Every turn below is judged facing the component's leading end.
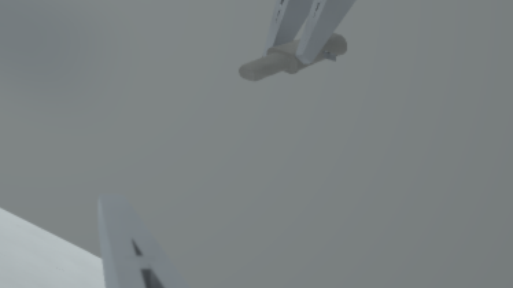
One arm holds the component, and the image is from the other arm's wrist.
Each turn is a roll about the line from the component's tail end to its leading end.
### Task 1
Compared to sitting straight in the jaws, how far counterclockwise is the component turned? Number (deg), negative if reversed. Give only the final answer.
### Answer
-21
